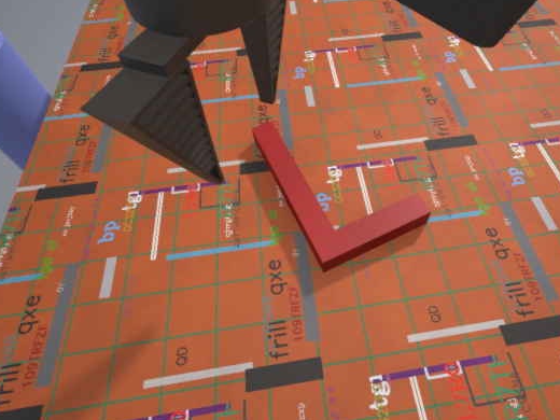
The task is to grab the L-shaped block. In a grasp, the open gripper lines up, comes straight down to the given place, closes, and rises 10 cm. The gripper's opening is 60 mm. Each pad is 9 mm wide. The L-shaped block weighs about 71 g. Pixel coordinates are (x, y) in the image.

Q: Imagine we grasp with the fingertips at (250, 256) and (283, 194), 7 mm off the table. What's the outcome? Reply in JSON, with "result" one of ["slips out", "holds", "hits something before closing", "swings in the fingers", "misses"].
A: {"result": "hits something before closing"}
